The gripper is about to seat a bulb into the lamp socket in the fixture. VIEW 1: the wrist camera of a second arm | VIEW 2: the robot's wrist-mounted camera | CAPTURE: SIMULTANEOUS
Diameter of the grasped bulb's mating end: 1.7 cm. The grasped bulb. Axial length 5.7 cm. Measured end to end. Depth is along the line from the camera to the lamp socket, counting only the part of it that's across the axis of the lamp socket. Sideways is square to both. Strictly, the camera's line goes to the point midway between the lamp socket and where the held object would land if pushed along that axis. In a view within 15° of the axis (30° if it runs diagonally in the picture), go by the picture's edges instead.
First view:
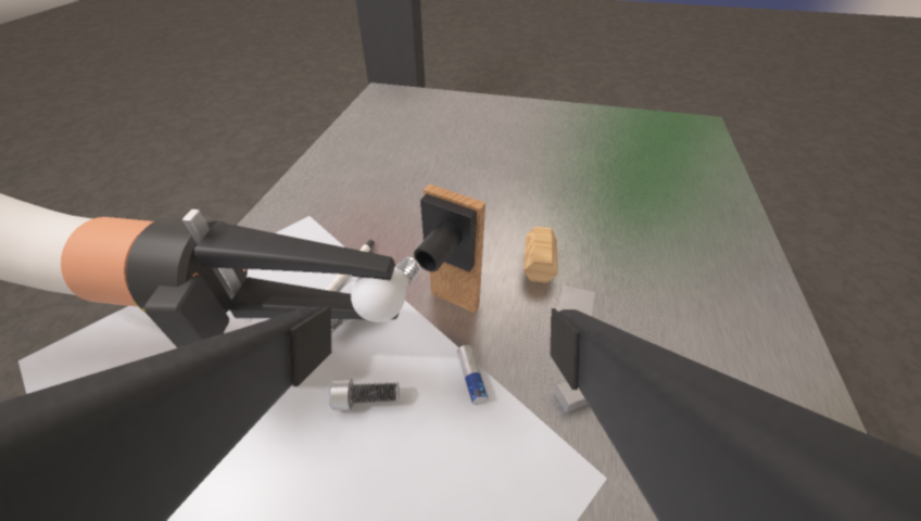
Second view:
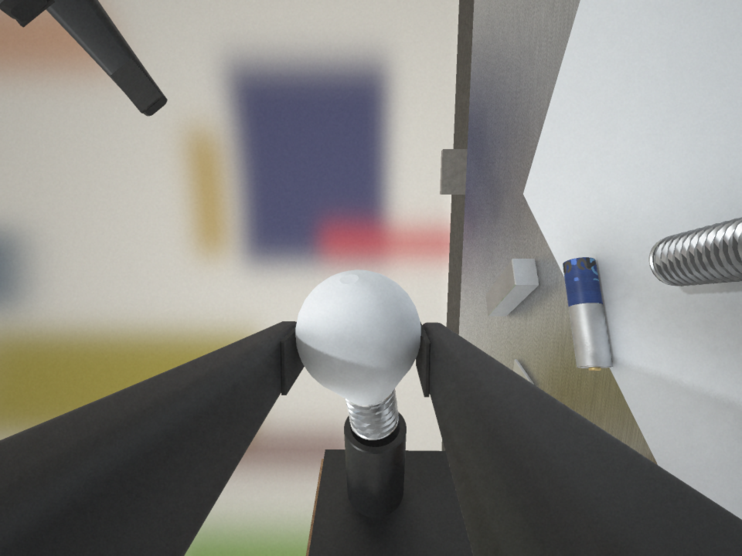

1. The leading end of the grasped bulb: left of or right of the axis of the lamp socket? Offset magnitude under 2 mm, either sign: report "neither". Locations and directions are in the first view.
left
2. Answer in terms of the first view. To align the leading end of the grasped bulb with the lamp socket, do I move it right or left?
right
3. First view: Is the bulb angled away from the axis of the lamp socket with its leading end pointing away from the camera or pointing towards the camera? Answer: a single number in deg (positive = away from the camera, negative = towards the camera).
5
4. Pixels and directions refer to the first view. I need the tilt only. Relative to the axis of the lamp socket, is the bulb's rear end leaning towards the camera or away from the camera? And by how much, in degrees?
towards, 5°
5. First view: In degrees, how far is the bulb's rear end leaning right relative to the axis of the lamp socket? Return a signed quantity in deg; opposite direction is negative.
-6
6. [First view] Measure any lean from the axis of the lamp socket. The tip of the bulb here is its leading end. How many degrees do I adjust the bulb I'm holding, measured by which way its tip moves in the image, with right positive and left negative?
-6°
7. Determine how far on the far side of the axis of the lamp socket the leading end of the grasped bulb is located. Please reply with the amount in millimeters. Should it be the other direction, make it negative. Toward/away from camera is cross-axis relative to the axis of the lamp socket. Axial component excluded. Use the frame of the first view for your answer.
3.1
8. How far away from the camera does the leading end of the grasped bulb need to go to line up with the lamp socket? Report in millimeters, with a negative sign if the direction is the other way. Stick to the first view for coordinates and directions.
-3.1
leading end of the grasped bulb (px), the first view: (412, 266)
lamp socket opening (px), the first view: (425, 260)
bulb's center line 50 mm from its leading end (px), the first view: (367, 305)
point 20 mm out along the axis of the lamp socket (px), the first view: (411, 277)
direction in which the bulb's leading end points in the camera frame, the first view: [0.53, -0.52, 0.68]
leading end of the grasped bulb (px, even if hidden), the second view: (374, 420)
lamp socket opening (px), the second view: (375, 426)
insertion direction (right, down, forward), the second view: [0.00, 0.89, 0.45]
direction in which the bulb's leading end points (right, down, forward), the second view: [0.12, 0.86, 0.49]
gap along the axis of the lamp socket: 9.7 mm
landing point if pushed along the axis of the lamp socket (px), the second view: (375, 439)
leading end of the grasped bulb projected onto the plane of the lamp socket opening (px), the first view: (419, 258)
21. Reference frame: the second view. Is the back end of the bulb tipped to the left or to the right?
left
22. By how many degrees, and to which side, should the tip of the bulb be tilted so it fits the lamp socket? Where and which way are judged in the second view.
7° to the left
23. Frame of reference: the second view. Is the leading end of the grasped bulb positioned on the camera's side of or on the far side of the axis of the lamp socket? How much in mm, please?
camera's side, 6.1 mm
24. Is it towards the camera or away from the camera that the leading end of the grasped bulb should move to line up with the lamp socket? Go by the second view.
away
